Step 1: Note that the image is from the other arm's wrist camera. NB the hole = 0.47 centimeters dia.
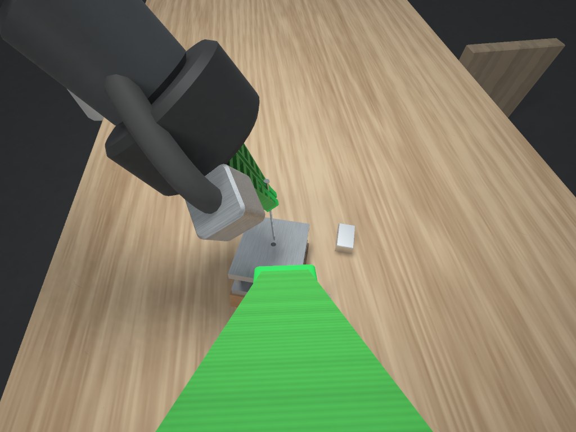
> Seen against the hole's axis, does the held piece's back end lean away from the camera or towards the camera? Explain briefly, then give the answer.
If it were straight, the held piece would be seen about 39° from end-on
It's seen about 35° from end-on
Its back end leans 39 - 35 = 4° towards the camera, so its leading end points away from the camera
Final answer: Towards
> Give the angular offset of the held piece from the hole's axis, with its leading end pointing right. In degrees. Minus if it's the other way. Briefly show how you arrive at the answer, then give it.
Leading end at (274, 240)
50 mm back along its center line: (269, 203)
If it were straight, that would be at (273, 199)
The difference has a component of 4.5 px left
At about 1.29 px/mm, that's 4.5 / 1.29 = 3.5 mm
Its back end leans asin(3.5 / 50) = 4° that way, so its leading end points right
Final answer: 4
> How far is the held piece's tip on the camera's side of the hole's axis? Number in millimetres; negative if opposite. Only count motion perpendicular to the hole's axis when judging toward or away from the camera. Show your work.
Leading end at (274, 240), hole at (273, 244)
Gap along the axis ≈ 5.9 mm
Pushed straight in, it lands at (274, 244)
Its miss has a component of 0.4 px towards the camera
Scale that way ≈ 0.85 px/mm
Offset = 0.4 / 0.85 = 0.5 mm
Final answer: 0.5
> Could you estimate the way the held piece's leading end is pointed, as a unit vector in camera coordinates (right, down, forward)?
[0.04, 0.64, 0.77]
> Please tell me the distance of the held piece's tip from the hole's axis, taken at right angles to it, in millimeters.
1.0 mm
